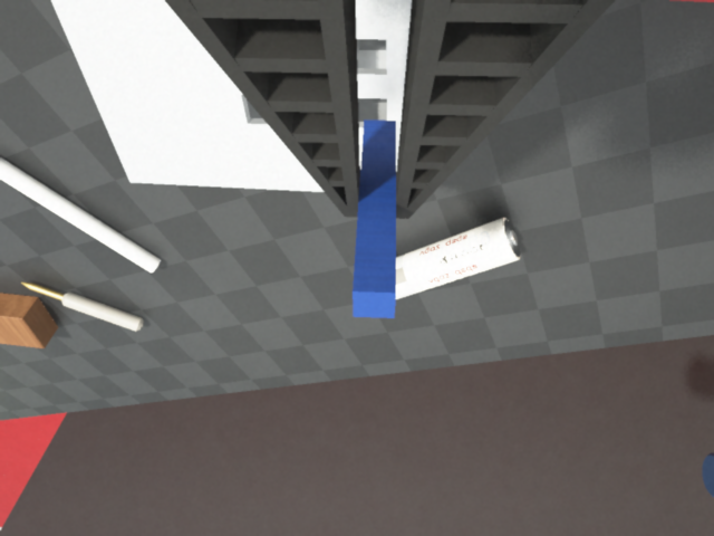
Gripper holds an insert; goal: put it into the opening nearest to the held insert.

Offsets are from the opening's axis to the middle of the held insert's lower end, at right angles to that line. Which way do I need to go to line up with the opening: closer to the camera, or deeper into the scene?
Deeper into the scene.

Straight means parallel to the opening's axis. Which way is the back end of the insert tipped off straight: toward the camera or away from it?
The back end is tipped away from the camera.

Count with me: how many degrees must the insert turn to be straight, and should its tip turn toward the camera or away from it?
2 degrees, away from the camera.

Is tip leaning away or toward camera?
toward

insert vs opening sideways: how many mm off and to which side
4.3 mm, right

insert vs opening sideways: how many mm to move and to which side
4.3 mm, left

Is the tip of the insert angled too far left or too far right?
Too far left
